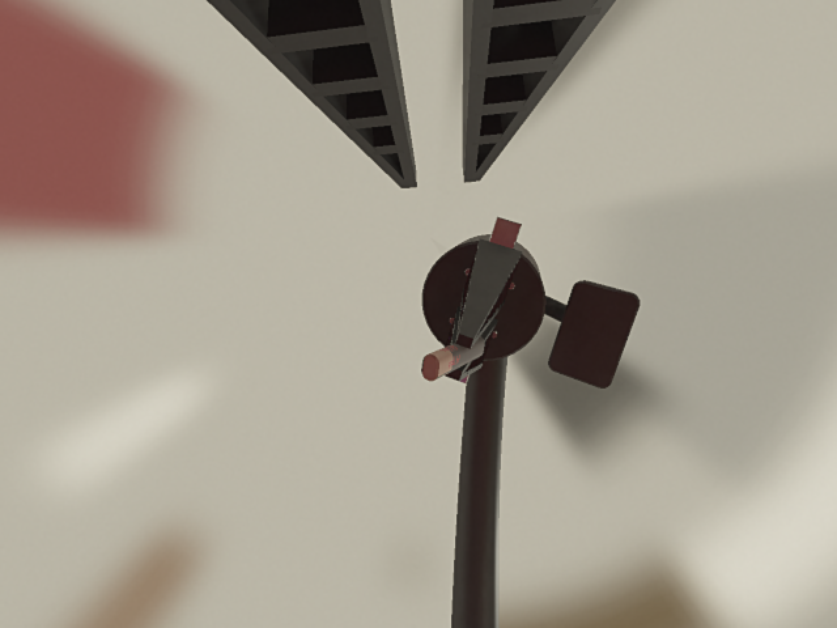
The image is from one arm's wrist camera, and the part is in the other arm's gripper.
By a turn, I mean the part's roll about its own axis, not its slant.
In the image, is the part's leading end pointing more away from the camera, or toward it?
toward

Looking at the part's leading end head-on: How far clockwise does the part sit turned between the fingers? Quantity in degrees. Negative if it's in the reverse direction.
-11
